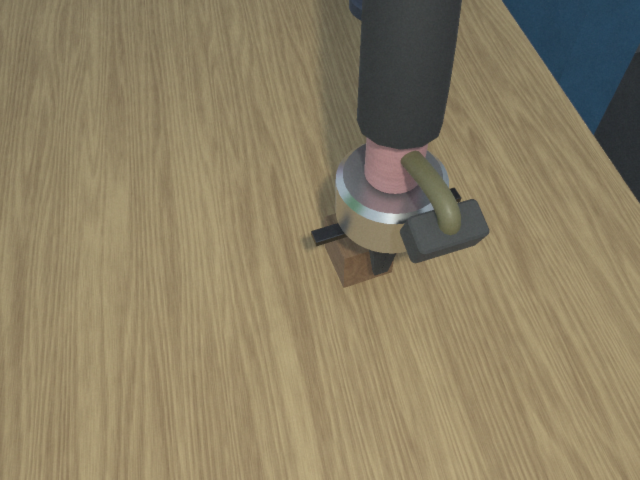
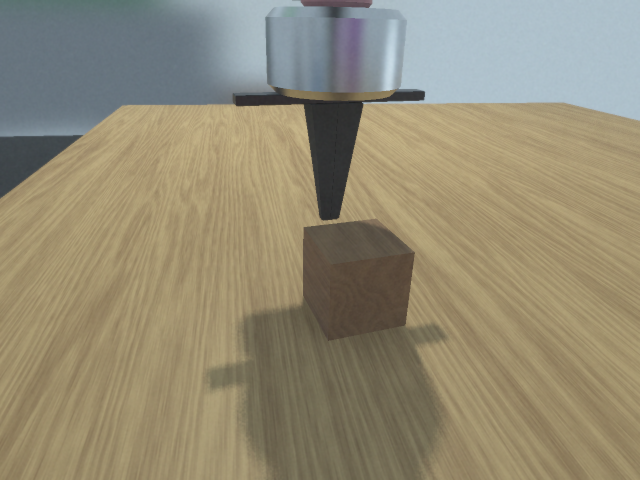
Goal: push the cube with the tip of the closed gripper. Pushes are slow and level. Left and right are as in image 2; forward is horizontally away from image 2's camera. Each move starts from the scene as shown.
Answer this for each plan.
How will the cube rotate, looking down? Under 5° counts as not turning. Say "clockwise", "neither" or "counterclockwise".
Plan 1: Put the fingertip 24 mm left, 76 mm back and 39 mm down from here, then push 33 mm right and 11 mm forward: counterclockwise
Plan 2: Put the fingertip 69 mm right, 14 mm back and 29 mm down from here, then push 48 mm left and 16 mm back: counterclockwise
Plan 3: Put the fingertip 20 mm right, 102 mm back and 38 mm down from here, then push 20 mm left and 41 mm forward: clockwise
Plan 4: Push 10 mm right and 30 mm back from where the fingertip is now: neither
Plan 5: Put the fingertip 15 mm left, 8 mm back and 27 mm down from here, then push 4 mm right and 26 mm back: counterclockwise
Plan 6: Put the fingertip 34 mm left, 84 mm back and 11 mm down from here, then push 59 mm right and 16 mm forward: counterclockwise
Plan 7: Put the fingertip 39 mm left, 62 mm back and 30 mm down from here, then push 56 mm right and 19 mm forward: neither
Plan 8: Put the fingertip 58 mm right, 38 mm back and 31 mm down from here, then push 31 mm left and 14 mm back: clockwise
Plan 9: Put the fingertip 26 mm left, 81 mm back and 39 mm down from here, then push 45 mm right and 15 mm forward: counterclockwise
